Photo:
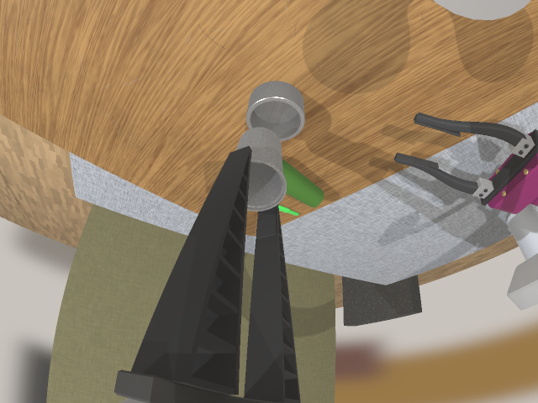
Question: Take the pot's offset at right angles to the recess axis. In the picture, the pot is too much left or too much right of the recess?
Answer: Too much left

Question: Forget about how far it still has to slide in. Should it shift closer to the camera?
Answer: Yes

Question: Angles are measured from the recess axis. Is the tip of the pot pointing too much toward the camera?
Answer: No

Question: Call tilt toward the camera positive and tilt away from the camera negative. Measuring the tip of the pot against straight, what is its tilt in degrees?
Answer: -18°
